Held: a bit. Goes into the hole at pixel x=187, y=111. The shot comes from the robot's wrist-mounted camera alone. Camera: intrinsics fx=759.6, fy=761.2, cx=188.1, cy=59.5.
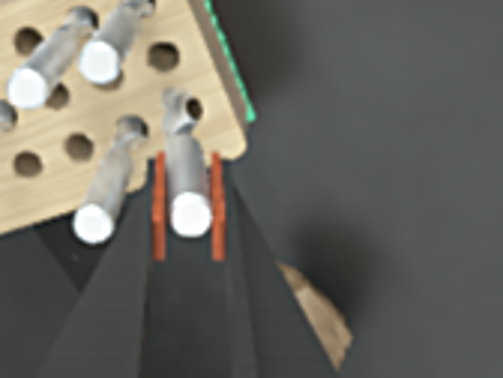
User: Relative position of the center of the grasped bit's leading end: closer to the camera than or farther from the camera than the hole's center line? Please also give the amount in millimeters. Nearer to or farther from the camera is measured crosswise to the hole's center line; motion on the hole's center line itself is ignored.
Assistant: closer, 7 mm
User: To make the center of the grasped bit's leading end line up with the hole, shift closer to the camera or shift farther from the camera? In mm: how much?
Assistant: farther, 7 mm
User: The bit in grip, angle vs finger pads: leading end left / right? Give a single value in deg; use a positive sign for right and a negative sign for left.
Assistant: -3
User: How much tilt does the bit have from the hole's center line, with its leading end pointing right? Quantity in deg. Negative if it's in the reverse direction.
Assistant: -8
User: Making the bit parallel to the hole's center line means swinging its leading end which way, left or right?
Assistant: right
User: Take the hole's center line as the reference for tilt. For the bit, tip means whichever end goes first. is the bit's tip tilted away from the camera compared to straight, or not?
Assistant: yes
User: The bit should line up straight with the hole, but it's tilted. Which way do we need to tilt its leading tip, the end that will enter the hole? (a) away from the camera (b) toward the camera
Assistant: b
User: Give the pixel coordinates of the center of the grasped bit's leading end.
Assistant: [175, 93]
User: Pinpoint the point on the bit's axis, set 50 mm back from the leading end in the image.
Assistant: [184, 157]
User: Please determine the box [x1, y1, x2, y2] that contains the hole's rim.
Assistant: [171, 97, 202, 126]
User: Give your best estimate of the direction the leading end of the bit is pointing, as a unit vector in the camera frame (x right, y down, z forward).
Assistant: [-0.06, -0.29, 0.95]
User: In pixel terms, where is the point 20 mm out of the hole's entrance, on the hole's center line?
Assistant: [180, 136]
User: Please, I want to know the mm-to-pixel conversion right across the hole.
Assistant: 3.0
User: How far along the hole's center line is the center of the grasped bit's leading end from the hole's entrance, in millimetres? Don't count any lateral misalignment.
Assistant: Can't tell exactly from this far: probably 0 to 25 mm. A closer look would help.
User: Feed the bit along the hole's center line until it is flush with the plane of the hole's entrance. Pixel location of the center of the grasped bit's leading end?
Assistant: [177, 90]
